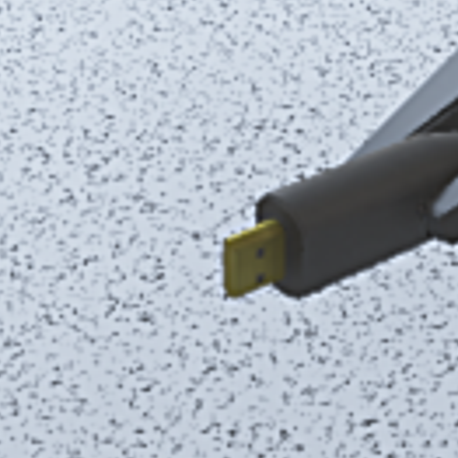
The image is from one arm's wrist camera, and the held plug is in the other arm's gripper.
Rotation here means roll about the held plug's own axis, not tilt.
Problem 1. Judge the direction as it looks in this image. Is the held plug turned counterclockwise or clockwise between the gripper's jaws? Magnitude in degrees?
clockwise, 15°
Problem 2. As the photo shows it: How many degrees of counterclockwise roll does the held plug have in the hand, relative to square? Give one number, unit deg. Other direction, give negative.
-15
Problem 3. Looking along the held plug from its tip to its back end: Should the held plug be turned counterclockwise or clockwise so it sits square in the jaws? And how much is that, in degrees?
counterclockwise, 15°
